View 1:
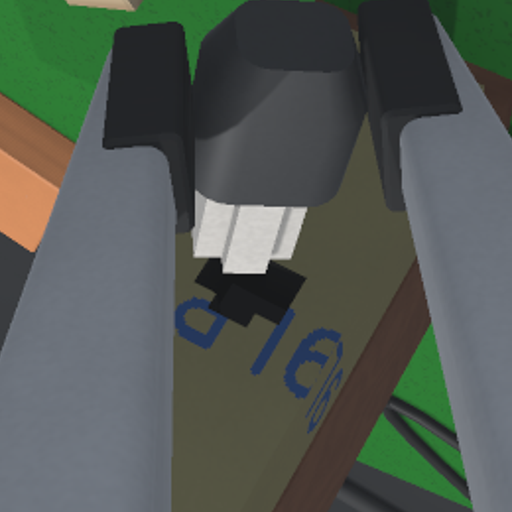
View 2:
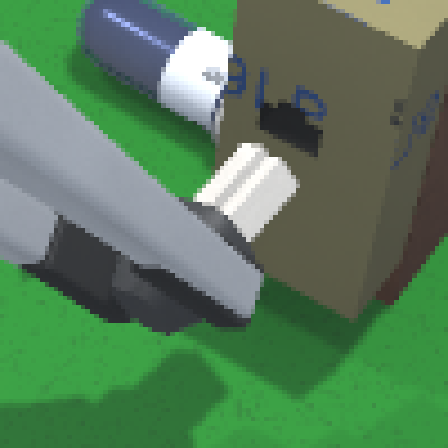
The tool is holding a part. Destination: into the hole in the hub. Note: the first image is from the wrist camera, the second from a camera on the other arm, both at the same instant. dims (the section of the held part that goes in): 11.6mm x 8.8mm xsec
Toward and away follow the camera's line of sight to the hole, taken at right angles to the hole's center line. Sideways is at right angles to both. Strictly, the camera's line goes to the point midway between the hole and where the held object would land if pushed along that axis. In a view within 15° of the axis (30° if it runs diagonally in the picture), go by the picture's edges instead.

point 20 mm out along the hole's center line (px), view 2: [229, 196]
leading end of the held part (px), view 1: [239, 236]

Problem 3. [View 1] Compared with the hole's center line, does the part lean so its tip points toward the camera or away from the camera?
toward

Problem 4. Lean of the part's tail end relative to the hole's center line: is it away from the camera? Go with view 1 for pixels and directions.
yes
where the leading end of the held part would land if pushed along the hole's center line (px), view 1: [245, 267]
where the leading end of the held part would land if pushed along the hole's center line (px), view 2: [295, 137]

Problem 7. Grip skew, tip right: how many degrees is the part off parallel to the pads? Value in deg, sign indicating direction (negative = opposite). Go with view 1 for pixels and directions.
-14
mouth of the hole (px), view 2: [289, 128]
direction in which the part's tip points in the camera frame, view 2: [0.65, -0.69, 0.31]
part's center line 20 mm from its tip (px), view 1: [269, 128]
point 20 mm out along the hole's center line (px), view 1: [237, 207]

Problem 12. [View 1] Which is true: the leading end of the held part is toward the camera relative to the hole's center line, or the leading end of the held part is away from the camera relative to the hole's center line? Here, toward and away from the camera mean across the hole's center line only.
away
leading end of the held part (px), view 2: [269, 166]
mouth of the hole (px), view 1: [250, 279]

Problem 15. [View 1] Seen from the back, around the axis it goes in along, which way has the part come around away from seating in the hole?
Counterclockwise
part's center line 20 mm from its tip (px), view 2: [195, 249]

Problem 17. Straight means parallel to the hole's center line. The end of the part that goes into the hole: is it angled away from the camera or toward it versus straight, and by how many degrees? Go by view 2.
Toward the camera, 17°

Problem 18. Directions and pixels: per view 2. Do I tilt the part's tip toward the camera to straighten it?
No.
